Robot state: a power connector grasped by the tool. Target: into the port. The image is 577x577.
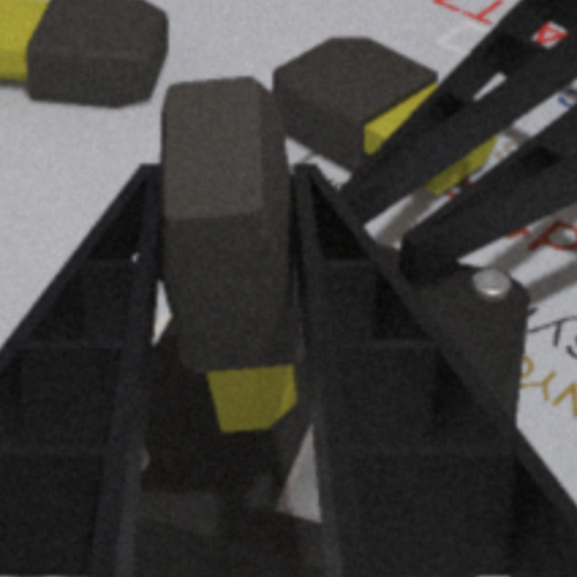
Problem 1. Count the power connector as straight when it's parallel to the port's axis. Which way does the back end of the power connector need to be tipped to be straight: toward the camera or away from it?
The back end needs to be tipped away from the camera.

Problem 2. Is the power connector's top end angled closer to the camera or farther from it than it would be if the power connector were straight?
It's angled closer to the camera.

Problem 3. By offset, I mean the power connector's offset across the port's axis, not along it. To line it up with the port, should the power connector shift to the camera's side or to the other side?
the other side

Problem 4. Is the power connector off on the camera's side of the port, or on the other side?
the camera's side

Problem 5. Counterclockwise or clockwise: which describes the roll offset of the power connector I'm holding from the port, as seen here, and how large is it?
Counterclockwise, 20°.

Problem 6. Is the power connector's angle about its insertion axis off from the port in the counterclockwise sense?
Yes.

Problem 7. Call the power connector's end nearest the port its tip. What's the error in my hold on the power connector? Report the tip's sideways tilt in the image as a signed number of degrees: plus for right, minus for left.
6°

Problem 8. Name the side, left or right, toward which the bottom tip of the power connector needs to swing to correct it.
left

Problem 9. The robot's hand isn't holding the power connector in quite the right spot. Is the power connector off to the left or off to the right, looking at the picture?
It's off to the left.
